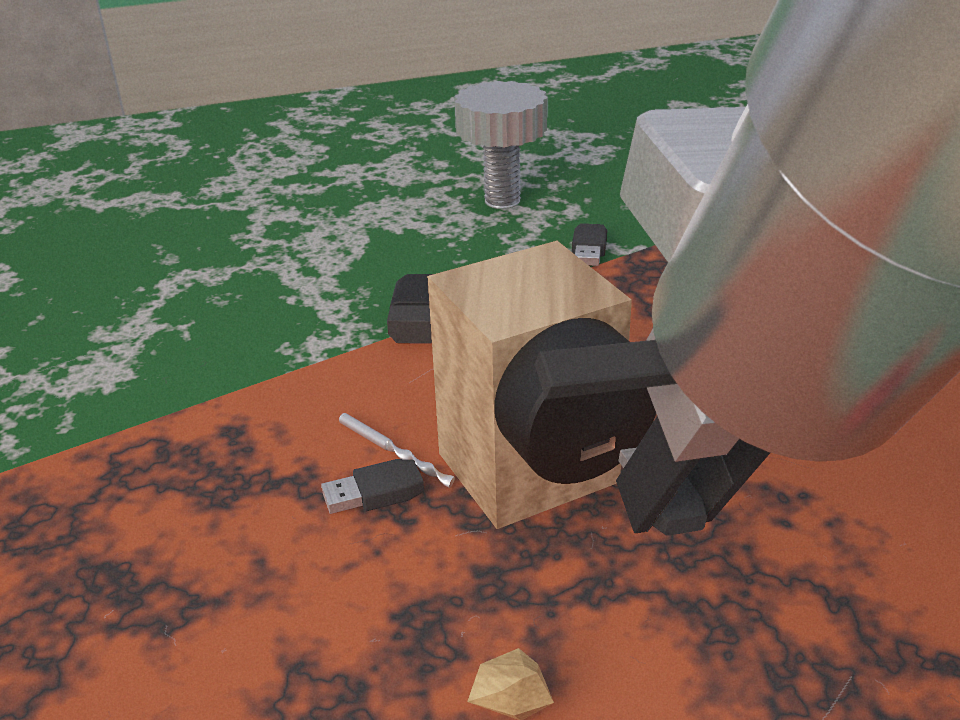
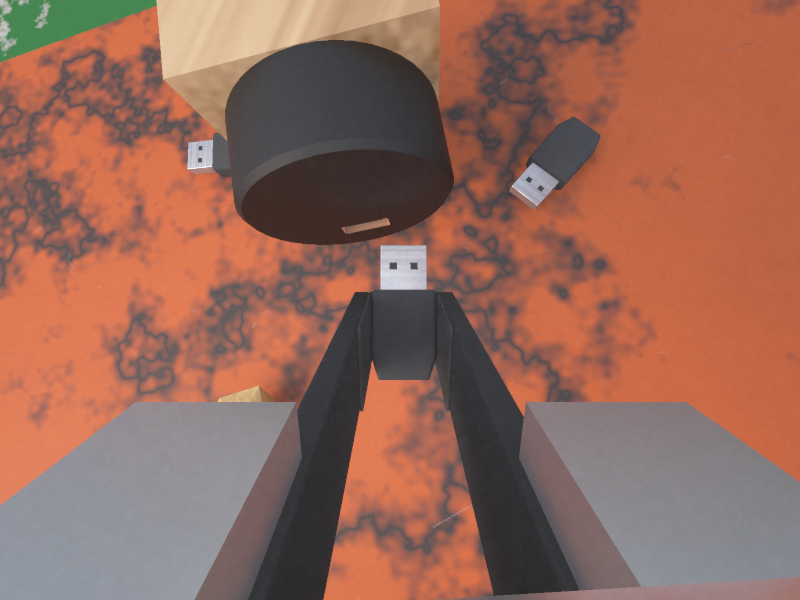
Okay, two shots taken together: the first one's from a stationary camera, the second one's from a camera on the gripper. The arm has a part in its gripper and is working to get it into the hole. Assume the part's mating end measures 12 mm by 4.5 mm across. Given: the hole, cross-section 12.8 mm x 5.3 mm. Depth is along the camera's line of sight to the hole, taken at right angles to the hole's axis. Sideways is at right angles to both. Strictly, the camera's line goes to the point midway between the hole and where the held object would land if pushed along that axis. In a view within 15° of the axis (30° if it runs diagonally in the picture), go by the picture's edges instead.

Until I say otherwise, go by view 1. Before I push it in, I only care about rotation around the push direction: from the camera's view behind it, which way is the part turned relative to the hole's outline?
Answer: Clockwise
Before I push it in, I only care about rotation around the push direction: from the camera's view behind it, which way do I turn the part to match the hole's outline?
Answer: Counterclockwise
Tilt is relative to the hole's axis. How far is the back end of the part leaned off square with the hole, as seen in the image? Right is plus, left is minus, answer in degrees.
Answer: -8°
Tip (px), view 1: (636, 452)
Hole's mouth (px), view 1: (598, 448)
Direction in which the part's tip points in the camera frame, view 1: [-0.29, -0.53, 0.79]
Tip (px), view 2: (403, 246)
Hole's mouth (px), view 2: (366, 226)
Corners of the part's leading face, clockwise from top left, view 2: (380, 244), (426, 244), (425, 249), (381, 249)
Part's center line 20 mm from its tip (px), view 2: (403, 322)
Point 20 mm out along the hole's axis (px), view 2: (378, 297)
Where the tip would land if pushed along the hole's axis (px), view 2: (398, 218)
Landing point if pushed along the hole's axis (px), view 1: (622, 438)
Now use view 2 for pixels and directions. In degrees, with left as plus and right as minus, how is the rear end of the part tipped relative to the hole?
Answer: +10°
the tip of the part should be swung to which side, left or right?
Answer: left
